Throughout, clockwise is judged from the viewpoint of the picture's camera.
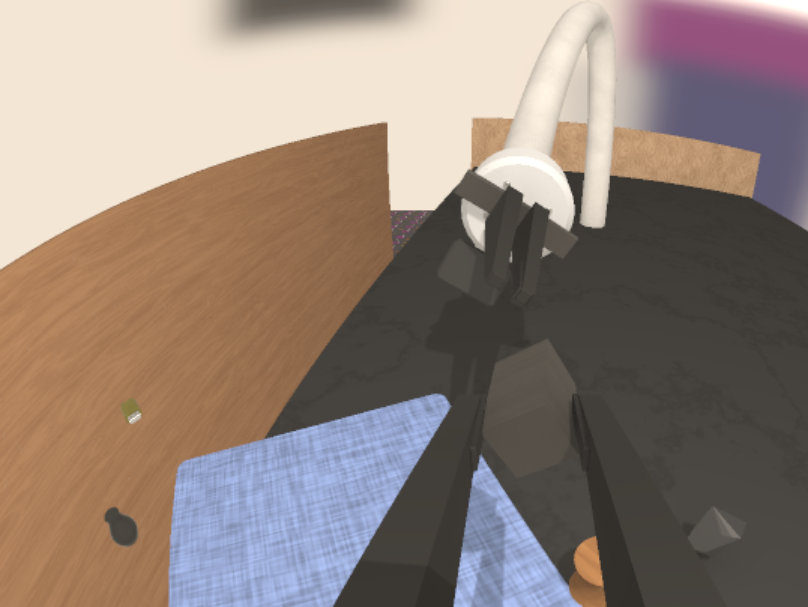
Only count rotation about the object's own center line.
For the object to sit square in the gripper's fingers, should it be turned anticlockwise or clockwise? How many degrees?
Clockwise, 29.6 degrees
